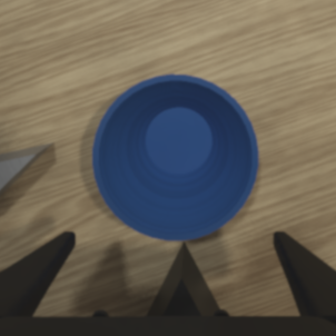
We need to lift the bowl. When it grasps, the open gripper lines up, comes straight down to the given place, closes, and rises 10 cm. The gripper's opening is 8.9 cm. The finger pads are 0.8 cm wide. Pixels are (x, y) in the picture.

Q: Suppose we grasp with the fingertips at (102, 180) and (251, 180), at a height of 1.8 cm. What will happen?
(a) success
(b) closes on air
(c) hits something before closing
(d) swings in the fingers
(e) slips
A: a
